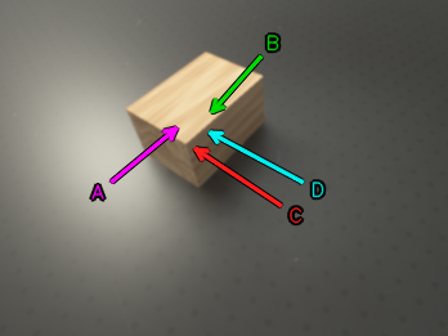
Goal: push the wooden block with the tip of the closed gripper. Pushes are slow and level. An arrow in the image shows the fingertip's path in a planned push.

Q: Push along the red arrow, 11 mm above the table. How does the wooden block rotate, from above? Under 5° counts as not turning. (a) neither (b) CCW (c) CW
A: c
